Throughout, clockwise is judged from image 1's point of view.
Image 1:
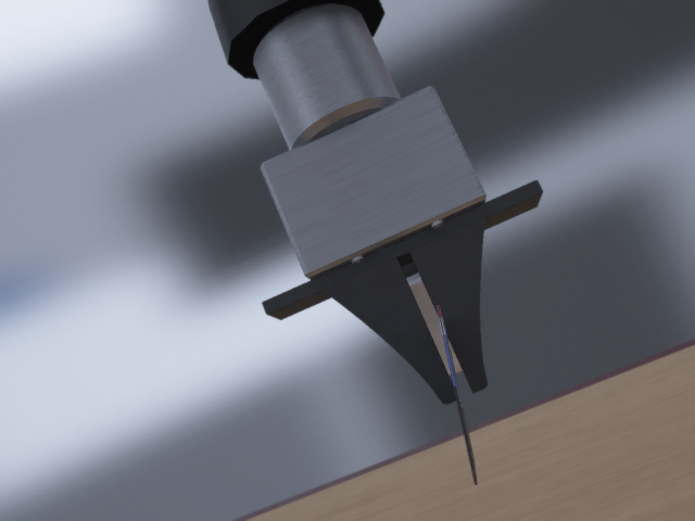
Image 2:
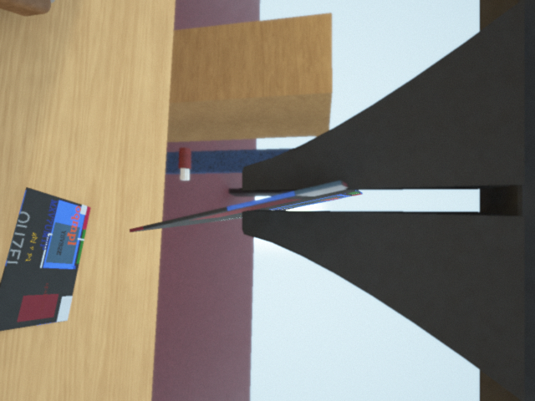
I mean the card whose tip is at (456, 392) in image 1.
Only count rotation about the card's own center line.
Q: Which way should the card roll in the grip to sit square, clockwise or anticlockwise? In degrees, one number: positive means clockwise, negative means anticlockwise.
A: -12

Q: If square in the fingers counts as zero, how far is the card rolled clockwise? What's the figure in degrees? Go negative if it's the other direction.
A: 12

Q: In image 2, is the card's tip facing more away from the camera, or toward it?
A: Away
